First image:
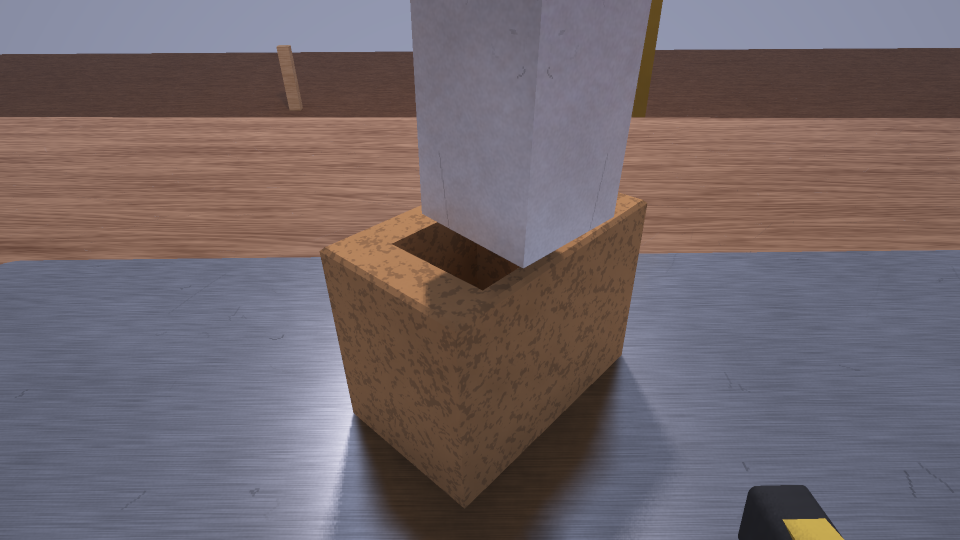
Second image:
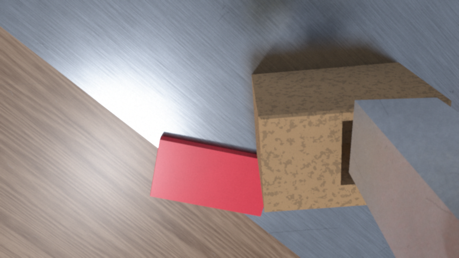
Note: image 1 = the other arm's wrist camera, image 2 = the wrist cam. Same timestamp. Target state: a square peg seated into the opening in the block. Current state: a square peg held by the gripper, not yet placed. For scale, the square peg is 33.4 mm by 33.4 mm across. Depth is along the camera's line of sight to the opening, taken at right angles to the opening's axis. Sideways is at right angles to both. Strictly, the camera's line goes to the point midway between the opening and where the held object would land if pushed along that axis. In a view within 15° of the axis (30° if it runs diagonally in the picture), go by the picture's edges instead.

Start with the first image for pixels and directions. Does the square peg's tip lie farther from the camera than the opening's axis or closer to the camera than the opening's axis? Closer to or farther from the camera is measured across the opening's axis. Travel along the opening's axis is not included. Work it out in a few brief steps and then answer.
The first image: tip at (517, 215), opening at (478, 240)
The second image: tip at (391, 136), opening at (378, 151)
Let g be the gap along the axis, d the offset away from the first image's camera, and s the offset to the right in the first image
s ≈ 10.1 mm
In the first image it looks 6.1 mm out along the axis: 0.87 g + 0.49 d - 0.02 s = 6.1
In the second image it looks 8.0 mm across the axis (right is positive): -0.99 d - 0.15 s = 8.0
Solving: g = 12.7 mm, d = -9.6 mm
Final answer: closer
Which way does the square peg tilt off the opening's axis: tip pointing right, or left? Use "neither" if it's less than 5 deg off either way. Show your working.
Tip at (517, 215)
30 mm back along its center line: (525, 90)
If it were straight, that would be at (520, 89)
The difference has a component of 4.2 px right
At about 4.67 px/mm, that's 4.2 / 4.67 = 0.9 mm
Its rear end leans asin(0.9 / 30) = 2° that way, so its tip points left
Final answer: neither
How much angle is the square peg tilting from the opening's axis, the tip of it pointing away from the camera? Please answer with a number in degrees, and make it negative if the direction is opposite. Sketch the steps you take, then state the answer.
If it were straight, the square peg would be seen about 64° from end-on
It's seen about 62° from end-on
Its rear end leans 64 - 62 = 2° closer to the camera, so its tip points farther from the camera
Final answer: 2
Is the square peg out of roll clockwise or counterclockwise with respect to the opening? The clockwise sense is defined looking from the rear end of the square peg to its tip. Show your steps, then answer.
Across its tip, its midline runs from (471, 193) to (572, 240)
Matched to the opening, that would run from (468, 194) to (574, 239)
So it's rolled about 3° clockwise
Final answer: clockwise
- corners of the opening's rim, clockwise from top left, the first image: (391, 243), (476, 203), (565, 238), (482, 290)
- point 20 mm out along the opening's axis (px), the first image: (477, 172)
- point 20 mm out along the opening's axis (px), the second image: (393, 173)
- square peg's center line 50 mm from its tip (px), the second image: (448, 199)
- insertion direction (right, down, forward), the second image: [0.00, -0.41, 0.91]
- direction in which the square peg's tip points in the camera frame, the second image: [0.01, -0.37, 0.93]
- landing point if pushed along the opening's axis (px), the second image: (381, 124)
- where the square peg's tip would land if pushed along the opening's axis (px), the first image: (516, 259)
